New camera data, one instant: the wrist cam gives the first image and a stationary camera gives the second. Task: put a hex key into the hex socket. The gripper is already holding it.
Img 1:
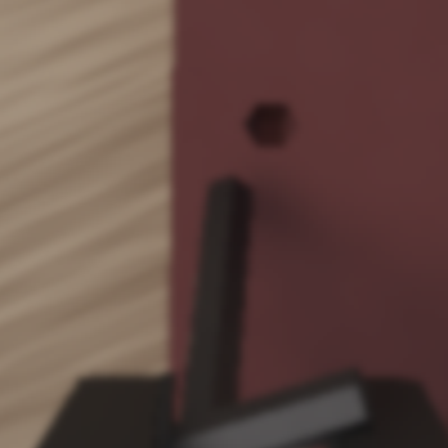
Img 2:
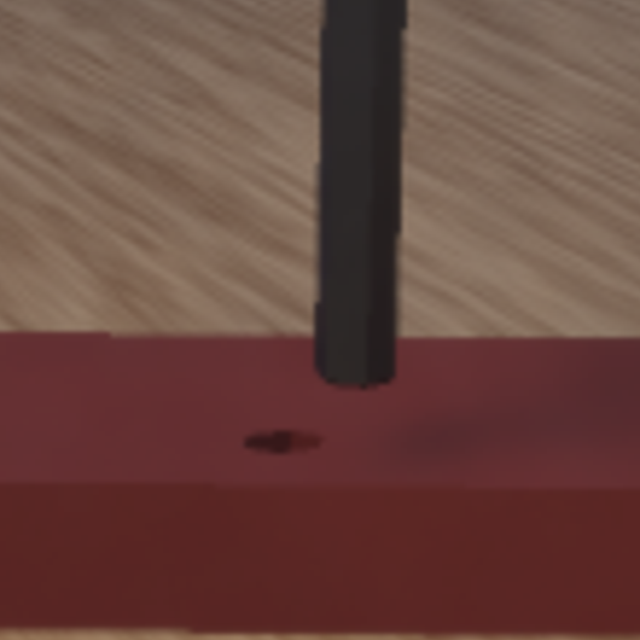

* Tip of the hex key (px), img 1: [229, 195]
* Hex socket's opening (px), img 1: [271, 124]
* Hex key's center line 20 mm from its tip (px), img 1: [219, 299]
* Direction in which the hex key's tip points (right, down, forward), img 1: [-0.02, -0.37, 0.93]
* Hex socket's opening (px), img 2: [283, 441]
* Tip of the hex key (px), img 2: [354, 378]
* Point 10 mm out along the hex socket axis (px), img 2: [277, 302]
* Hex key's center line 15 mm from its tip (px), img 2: [360, 164]
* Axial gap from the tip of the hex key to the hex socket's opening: 5.8 mm
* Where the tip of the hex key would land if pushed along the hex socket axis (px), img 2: [357, 459]
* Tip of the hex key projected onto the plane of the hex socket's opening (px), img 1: [230, 171]
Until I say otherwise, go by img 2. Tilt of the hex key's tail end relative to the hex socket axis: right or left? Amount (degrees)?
3.2° right
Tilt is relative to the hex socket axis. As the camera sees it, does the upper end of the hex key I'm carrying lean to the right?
Yes
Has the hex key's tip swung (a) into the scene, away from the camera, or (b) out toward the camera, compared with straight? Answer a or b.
a
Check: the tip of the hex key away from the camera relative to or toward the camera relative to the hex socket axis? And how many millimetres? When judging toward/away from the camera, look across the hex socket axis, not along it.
5.1 mm toward
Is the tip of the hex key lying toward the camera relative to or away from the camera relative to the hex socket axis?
Toward
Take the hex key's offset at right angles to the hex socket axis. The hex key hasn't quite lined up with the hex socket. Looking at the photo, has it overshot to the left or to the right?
It has overshot to the right.
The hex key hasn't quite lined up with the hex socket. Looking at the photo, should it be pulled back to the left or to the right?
It should be pulled back to the left.
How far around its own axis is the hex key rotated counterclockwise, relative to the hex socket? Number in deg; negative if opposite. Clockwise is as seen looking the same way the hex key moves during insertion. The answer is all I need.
22.3
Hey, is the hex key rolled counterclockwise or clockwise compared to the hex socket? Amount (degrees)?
22.3° counterclockwise
